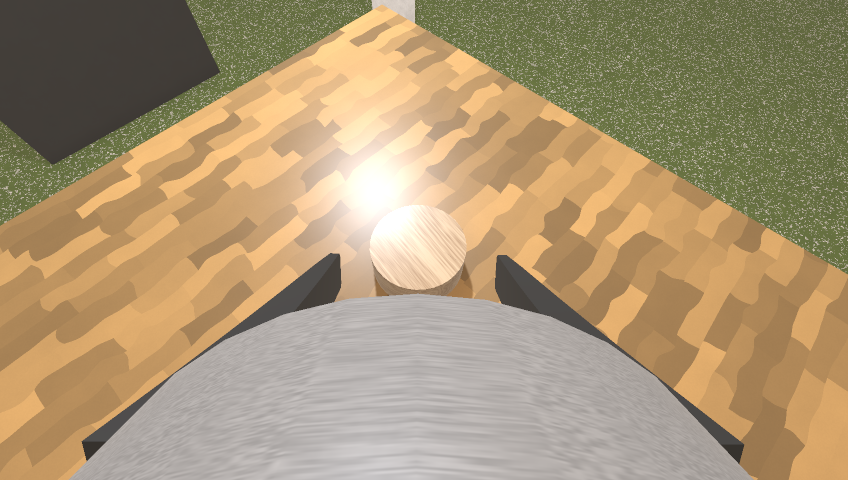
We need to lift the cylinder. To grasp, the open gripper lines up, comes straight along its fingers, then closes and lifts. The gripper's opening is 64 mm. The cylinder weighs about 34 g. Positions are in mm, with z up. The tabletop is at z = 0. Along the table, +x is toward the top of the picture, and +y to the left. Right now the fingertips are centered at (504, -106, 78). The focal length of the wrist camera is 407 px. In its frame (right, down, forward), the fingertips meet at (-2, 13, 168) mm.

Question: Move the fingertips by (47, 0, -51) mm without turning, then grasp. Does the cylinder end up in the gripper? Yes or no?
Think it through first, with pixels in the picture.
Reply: Open fingertips: (364, 233) and (474, 234)
Their height above the table: 27 mm
Way in: clear.
The fingers overlap it by 2 mm from their tips.
They meet a corner or a slope.
That's too steep for friction to hold.
Answer: No
